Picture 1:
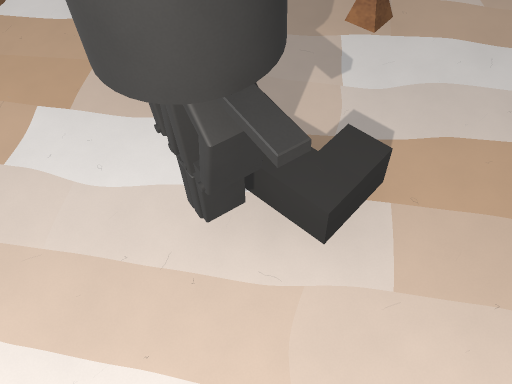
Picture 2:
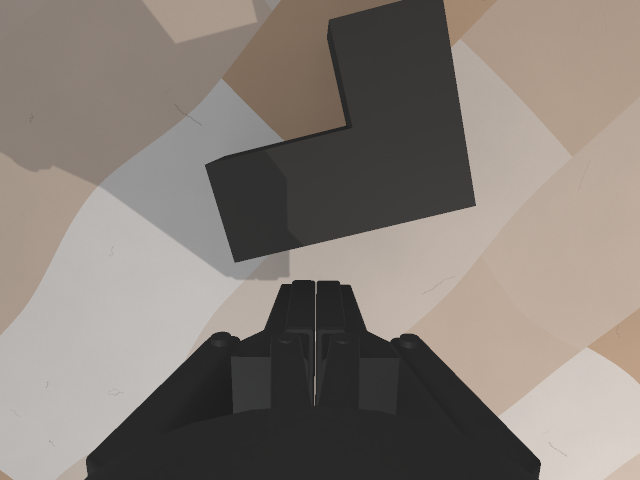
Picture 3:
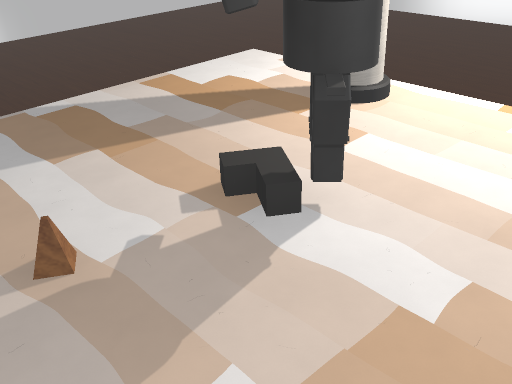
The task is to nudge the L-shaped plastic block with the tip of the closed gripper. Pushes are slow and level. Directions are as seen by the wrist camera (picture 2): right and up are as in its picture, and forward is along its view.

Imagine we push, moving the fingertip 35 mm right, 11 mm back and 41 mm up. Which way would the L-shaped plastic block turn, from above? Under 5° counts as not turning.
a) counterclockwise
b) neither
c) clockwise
a

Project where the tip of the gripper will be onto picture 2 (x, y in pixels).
(430, 189)
